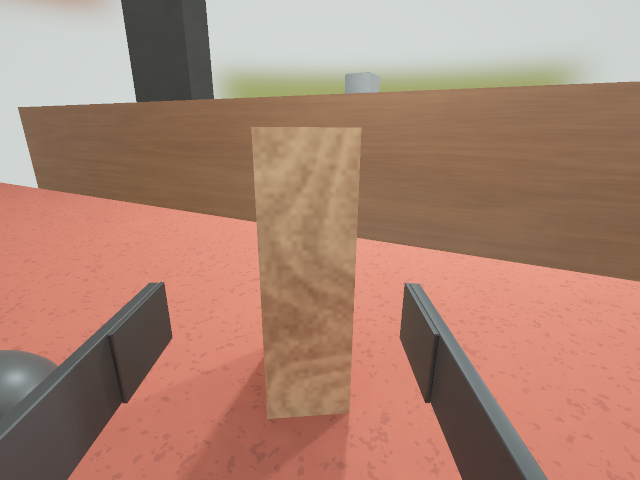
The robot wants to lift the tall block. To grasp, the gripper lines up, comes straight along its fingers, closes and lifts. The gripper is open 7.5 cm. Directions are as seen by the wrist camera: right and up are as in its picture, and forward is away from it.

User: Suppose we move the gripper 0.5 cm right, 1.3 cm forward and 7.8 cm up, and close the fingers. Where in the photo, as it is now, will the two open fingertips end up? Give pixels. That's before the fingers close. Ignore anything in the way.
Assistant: (197, 86) and (405, 88)

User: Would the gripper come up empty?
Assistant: Yes.

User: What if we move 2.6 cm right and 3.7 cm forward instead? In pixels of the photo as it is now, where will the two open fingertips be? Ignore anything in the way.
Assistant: (267, 292) and (441, 292)

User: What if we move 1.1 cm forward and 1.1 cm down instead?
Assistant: (182, 336) and (394, 336)
